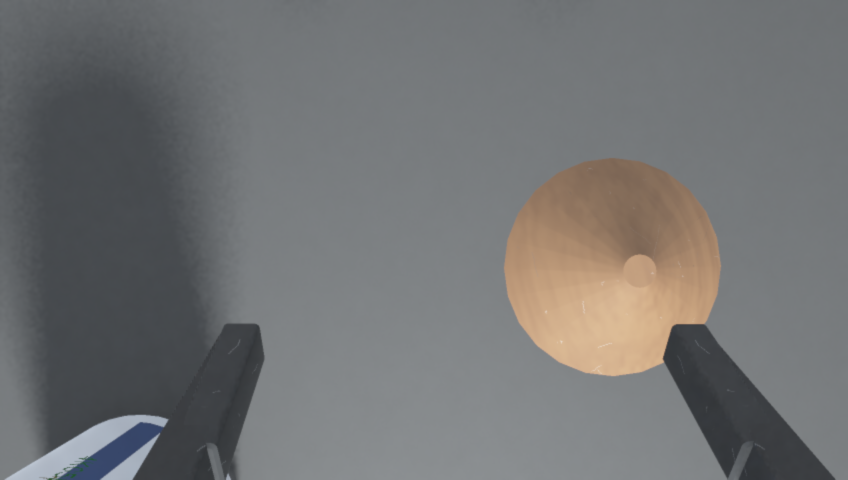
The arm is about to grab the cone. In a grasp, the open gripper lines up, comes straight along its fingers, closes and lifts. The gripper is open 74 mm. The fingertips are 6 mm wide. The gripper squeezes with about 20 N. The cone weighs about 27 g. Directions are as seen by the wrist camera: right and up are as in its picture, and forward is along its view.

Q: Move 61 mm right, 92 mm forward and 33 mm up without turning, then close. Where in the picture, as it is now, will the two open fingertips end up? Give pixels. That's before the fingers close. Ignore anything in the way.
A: (518, 198) and (733, 199)

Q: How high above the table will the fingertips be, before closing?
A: 11 mm

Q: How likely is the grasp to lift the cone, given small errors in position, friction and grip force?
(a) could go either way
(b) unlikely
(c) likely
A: b
